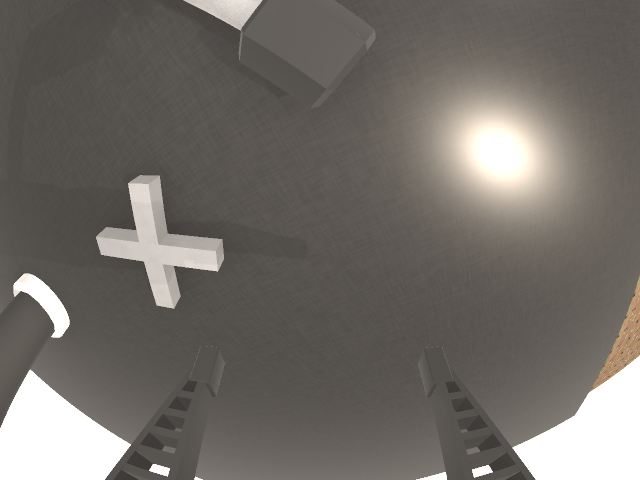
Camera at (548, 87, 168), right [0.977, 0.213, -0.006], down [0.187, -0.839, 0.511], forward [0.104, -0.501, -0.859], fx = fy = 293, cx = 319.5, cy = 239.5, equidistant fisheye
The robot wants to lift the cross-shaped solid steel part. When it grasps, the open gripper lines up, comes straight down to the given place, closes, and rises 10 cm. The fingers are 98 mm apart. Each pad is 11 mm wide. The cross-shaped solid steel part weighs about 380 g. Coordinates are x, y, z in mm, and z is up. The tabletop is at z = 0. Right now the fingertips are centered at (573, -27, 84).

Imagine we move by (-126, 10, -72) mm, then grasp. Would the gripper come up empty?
No.

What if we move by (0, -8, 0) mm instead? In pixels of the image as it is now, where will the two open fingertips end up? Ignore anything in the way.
(222, 364) and (413, 365)

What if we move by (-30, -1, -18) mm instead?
(179, 318) and (359, 325)

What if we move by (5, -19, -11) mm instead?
(237, 361) and (409, 361)

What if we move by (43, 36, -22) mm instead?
(324, 289) and (503, 283)

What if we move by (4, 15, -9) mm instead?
(234, 324) and (436, 323)

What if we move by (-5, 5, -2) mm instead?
(213, 343) and (415, 345)

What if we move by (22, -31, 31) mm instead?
(254, 441) and (440, 434)
